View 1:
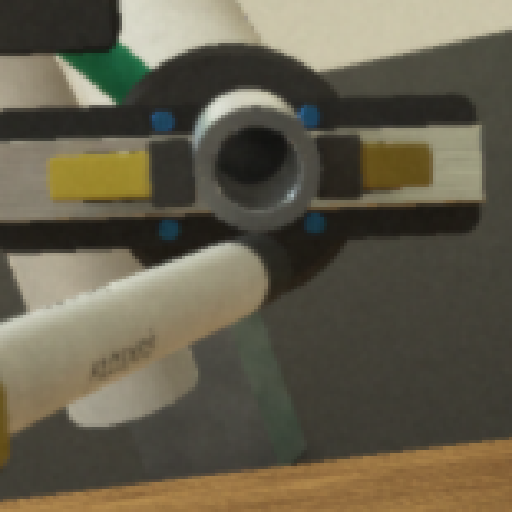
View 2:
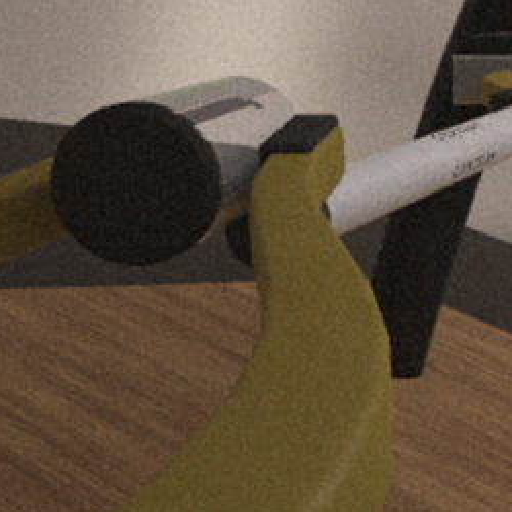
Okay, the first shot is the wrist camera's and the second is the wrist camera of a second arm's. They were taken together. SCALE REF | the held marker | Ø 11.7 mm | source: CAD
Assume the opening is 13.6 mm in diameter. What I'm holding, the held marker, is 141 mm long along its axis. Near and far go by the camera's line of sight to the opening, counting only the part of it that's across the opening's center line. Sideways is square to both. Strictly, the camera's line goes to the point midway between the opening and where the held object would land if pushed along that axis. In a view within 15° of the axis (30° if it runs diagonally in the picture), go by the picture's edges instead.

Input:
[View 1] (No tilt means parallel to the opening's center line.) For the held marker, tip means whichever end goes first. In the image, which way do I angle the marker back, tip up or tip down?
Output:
Tip up
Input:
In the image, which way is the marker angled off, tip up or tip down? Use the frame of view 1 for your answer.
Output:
Tip down
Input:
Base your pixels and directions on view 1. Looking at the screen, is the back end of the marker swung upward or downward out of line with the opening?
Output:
upward
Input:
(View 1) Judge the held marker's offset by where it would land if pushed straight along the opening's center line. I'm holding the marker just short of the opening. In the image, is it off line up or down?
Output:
down
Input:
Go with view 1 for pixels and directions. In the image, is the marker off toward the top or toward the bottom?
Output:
Bottom
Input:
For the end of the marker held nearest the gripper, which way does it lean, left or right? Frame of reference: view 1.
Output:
left
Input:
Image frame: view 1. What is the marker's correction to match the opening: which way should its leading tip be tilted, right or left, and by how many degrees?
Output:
Left, 20 degrees
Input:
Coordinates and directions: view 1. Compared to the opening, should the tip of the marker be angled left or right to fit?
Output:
Left.
